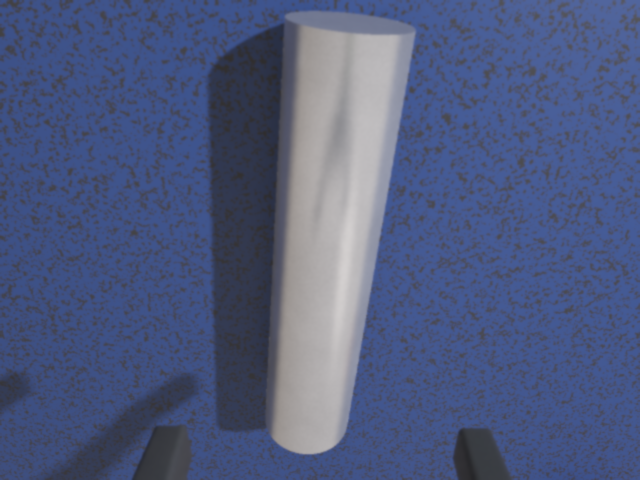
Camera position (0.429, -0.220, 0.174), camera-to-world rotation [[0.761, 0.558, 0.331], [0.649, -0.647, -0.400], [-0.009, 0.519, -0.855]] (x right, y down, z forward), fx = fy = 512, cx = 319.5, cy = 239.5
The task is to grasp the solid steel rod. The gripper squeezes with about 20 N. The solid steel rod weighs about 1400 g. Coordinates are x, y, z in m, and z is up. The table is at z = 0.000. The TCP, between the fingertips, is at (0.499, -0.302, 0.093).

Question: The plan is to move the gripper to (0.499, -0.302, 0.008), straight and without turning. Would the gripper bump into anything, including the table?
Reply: No.

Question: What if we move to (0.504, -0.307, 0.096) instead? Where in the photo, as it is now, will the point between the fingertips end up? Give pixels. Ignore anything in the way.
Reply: (321, 475)

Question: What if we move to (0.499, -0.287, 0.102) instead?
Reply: (365, 448)

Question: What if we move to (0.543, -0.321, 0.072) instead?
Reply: (385, 474)

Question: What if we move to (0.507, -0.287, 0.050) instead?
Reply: (372, 310)

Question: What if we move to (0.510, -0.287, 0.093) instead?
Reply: (395, 433)
